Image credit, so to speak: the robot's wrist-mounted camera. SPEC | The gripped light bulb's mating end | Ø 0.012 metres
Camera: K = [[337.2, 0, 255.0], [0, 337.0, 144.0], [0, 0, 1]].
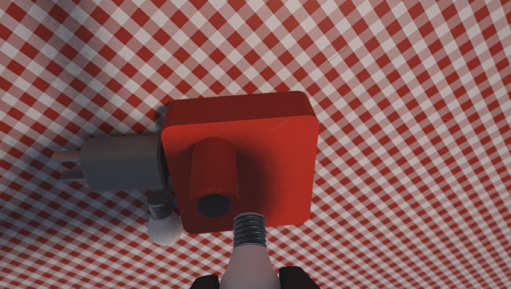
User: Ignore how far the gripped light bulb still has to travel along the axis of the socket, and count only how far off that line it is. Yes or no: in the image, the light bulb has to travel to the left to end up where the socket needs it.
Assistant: Yes
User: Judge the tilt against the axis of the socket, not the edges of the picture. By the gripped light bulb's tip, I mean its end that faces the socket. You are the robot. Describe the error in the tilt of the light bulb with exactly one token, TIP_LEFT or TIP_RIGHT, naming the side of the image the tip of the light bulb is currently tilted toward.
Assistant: TIP_RIGHT
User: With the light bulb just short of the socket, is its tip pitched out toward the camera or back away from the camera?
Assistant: Out toward the camera
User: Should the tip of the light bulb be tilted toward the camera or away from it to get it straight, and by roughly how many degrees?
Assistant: Away from the camera, 15.9°
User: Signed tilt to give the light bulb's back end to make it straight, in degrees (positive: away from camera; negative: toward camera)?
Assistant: -15.9°
